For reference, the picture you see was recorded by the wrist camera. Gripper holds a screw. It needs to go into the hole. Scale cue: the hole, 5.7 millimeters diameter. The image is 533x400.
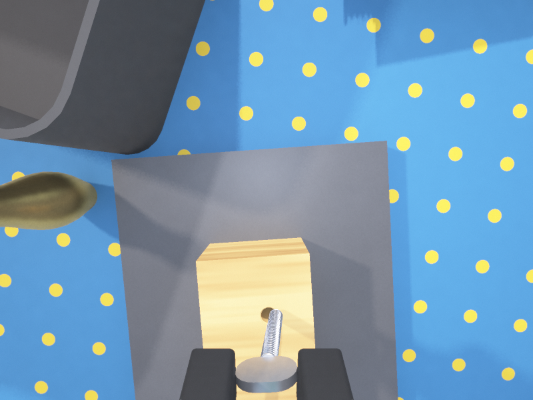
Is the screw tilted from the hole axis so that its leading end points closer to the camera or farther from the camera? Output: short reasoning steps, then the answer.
Leading end at (276, 315)
30 mm back along its center line: (268, 363)
If it were straight, that would be at (278, 358)
The difference has a component of 5.0 px farther from the camera
At about 3.53 px/mm, that's 5.0 / 3.53 = 1.4 mm
Its back end leans asin(1.4 / 30) = 3° that way, so its leading end points closer to the camera
So: Closer
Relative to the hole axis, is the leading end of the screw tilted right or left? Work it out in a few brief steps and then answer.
Leading end at (276, 315)
30 mm back along its center line: (268, 363)
If it were straight, that would be at (278, 358)
The difference has a component of 11.0 px left
At about 3.67 px/mm, that's 11.0 / 3.67 = 3.0 mm
Its back end leans asin(3.0 / 30) = 6° that way, so its leading end points right
So: Right
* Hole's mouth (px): (268, 315)
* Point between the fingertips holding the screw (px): (266, 372)
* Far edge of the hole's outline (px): (269, 323)
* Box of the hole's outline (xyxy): [261, 308, 276, 323]
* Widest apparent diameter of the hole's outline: 16 px
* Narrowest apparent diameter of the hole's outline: 15 px
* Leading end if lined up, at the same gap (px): (268, 318)
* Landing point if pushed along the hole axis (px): (275, 312)
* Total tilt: 6°
